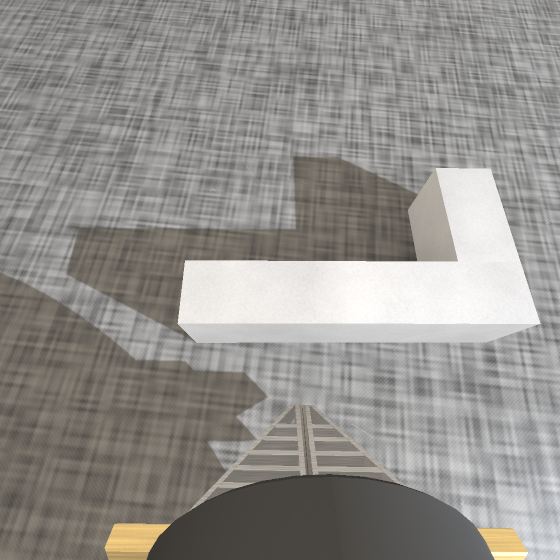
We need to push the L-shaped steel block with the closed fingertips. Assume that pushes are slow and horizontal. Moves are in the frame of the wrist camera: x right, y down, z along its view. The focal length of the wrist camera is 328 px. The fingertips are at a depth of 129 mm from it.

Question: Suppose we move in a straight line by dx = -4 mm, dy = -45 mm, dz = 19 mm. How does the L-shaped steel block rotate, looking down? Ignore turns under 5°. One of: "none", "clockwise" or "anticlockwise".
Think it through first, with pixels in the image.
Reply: The push goes from (301, 411) to (289, 296).
In the image, it goes mostly up.
The center of mass is at (378, 284). Projected to the push's height, it's at (375, 288).
The push's line passes left of the center of mass.
Pushing up, left of the center of mass, turns it clockwise.
Answer: clockwise

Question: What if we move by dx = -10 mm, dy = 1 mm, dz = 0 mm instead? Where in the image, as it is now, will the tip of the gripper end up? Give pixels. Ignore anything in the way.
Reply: (276, 415)
